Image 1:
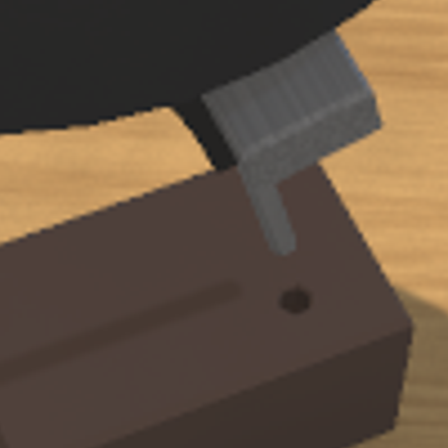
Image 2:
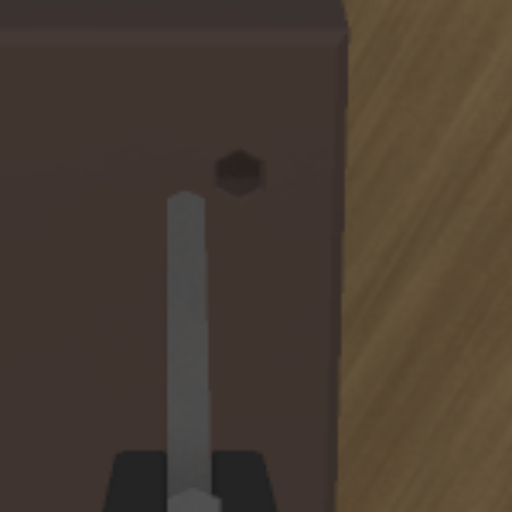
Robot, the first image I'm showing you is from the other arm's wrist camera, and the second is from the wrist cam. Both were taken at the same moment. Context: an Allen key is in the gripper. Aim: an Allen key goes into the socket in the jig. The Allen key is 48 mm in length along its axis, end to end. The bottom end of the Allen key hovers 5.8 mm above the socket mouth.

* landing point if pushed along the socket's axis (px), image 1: [281, 272]
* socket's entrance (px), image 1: [295, 299]
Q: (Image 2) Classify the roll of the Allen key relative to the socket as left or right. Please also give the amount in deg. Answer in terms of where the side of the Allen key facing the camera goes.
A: 0°
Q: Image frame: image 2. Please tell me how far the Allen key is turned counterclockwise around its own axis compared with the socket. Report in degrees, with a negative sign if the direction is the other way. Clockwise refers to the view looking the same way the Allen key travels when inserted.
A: 0
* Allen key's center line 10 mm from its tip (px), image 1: [268, 205]
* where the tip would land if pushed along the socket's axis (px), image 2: [185, 174]
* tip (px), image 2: [185, 205]
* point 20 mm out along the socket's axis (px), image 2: [247, 291]
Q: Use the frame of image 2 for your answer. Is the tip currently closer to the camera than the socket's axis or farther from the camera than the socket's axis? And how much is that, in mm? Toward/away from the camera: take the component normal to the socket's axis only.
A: closer, 0.3 mm
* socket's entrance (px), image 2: [239, 176]
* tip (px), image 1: [283, 245]
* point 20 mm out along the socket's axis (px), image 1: [304, 204]
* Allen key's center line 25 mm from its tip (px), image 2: [188, 443]
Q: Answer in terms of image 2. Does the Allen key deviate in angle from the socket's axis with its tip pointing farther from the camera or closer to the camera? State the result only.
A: closer
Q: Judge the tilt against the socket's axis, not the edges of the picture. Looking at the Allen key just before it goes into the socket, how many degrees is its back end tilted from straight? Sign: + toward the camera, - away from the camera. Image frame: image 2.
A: -14°
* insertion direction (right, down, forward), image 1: [-0.05, 0.52, 0.85]
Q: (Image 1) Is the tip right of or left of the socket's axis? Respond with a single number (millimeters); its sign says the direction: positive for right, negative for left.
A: -2.0
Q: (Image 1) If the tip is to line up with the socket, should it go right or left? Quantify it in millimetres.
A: right, 2.0 mm
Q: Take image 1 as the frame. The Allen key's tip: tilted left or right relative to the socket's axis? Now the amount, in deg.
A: right, 12°
